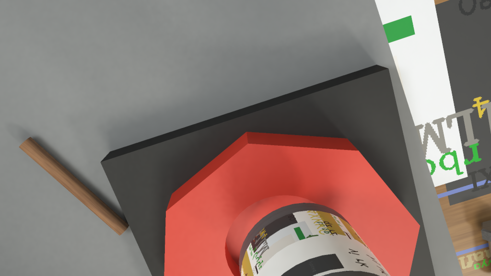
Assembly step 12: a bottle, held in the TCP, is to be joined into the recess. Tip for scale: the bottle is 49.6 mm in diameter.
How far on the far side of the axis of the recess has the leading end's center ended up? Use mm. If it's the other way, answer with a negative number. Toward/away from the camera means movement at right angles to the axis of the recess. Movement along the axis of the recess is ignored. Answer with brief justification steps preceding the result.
Leading end at (297, 255), recess at (282, 248)
Gap along the axis ≈ 19.1 mm
Pushed straight in, it lands at (291, 232)
Its miss has a component of 13.6 px nearer to the camera
Scale that way ≈ 1.93 px/mm
Offset = 13.6 / 1.93 = 7.0 mm
Final answer: -7.0
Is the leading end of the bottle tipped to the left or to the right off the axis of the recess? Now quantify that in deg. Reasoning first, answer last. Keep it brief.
Leading end at (297, 255)
10 mm back along its center line: (304, 269)
If it were straight, that would be at (301, 269)
The difference has a component of 2.8 px to the right
At about 2.57 px/mm, that's 2.8 / 2.57 = 1.1 mm
Its tail end leans asin(1.1 / 10) = 6° that way, so its leading end points to the left
Final answer: Left, 6°
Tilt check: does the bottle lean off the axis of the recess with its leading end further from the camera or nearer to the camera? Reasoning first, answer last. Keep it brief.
If it were straight, the bottle would be seen about 33° from end-on
It's seen about 36° from end-on
Its tail end leans 36 - 33 = 3° further from the camera, so its leading end points nearer to the camera
Final answer: Nearer
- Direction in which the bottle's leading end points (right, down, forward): [-0.14, -0.29, 0.95]
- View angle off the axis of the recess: 32°
